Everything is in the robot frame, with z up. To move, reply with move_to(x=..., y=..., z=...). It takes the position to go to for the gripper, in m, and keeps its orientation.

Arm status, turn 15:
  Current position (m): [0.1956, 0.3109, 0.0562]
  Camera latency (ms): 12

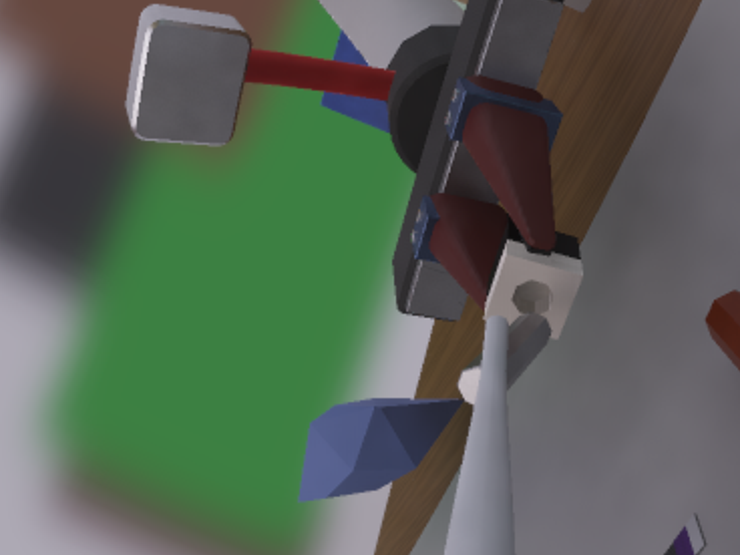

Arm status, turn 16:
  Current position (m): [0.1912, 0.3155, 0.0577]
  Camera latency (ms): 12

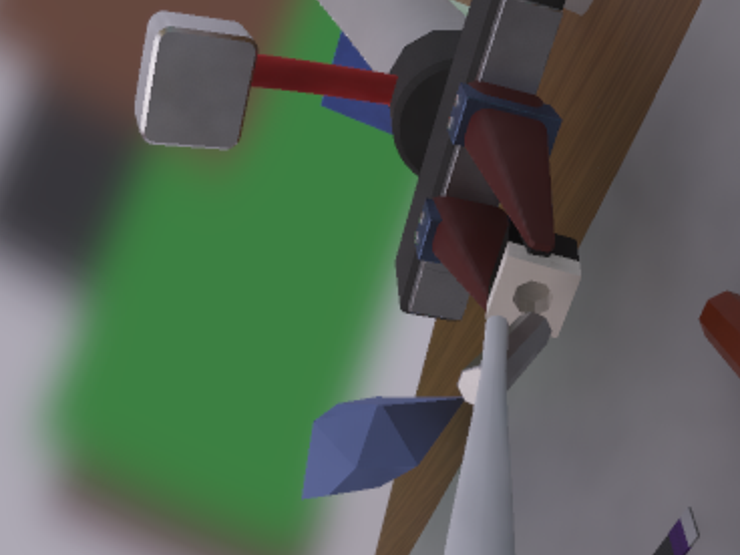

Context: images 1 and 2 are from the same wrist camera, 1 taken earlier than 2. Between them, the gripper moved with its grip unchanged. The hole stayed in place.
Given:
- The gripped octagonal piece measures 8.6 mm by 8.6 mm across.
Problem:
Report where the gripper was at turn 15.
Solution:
[0.1956, 0.3109, 0.0562]
